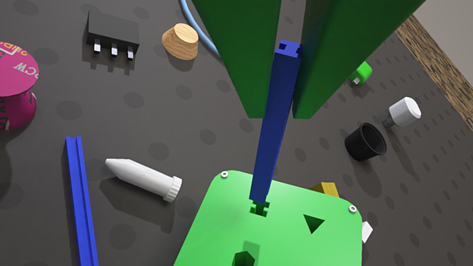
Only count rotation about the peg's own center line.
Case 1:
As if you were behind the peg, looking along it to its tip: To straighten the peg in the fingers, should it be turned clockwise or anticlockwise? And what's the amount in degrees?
Anticlockwise, 19.4 deg

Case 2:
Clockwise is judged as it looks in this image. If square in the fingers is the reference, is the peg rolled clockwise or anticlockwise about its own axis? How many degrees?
Clockwise, 19.4 deg

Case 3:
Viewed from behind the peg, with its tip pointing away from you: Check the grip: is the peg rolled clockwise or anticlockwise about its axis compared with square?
Clockwise
